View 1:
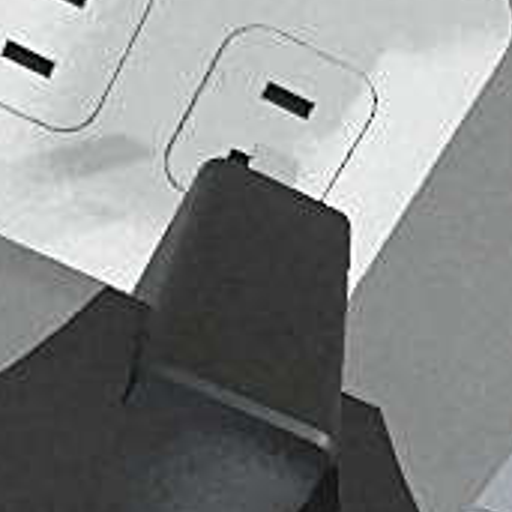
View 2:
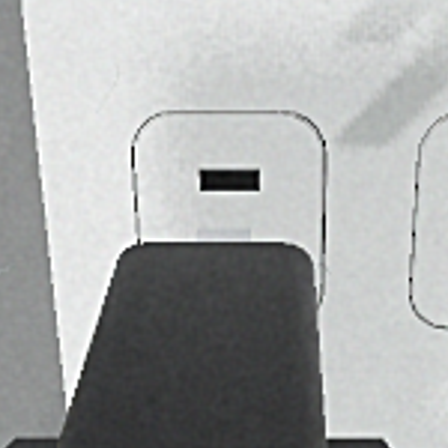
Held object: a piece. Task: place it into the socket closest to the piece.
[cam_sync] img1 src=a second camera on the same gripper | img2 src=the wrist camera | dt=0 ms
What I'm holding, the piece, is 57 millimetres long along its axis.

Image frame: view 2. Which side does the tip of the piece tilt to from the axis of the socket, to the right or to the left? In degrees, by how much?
0°
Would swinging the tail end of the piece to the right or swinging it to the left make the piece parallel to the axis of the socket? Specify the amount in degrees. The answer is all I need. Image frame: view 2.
0°
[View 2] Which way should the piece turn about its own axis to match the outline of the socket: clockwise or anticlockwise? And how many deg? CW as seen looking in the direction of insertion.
0°
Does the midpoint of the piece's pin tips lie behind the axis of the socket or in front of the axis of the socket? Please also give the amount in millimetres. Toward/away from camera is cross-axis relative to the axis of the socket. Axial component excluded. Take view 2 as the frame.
0.1 mm behind
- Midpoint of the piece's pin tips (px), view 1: x=255, y=190
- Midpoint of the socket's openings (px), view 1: x=268, y=133
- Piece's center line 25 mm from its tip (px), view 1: x=230, y=297
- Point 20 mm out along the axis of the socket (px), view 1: x=253, y=199
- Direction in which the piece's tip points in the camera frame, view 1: [0.01, -0.36, 0.93]
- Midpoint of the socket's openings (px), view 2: x=230, y=225
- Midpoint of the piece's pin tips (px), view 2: x=225, y=283
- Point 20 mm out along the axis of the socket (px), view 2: x=224, y=290
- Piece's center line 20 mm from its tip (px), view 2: x=217, y=364
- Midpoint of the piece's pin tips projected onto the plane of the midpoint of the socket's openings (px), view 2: x=231, y=226
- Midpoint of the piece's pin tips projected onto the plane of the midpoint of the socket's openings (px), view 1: x=269, y=132
